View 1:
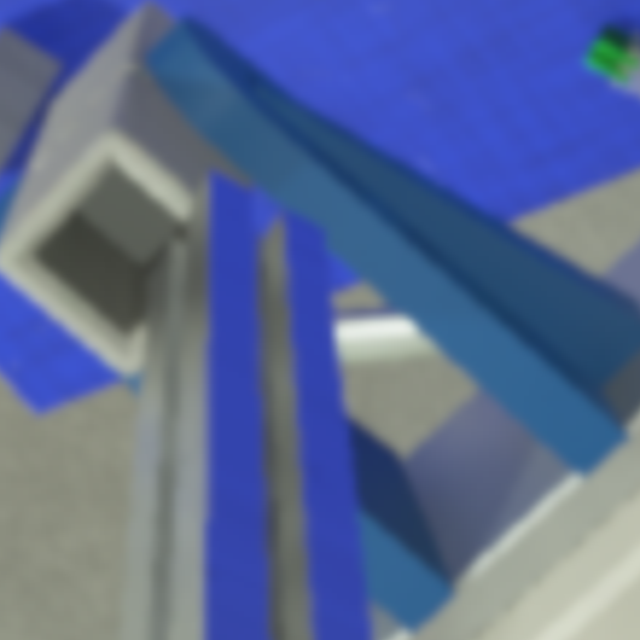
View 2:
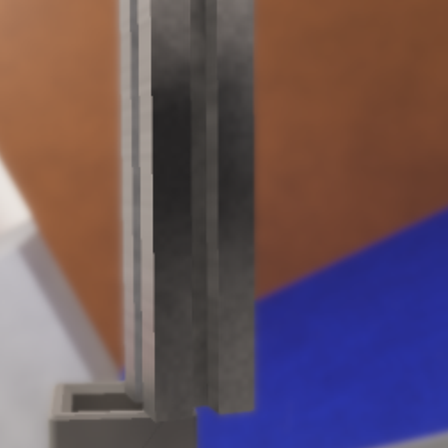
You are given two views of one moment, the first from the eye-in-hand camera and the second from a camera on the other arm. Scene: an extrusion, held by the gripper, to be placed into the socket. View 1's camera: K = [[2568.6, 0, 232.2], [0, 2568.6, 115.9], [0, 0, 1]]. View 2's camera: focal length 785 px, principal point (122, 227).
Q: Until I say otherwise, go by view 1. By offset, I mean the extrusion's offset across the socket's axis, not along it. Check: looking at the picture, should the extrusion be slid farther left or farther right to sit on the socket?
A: Farther left

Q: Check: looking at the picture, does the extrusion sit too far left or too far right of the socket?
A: Too far right

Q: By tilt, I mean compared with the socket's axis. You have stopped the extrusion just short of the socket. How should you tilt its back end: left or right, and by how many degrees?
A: Left, 2°

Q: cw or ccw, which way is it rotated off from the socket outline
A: ccw

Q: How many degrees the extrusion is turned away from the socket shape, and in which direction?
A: 13° counterclockwise

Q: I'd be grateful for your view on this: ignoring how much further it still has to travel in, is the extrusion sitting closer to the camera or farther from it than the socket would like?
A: closer
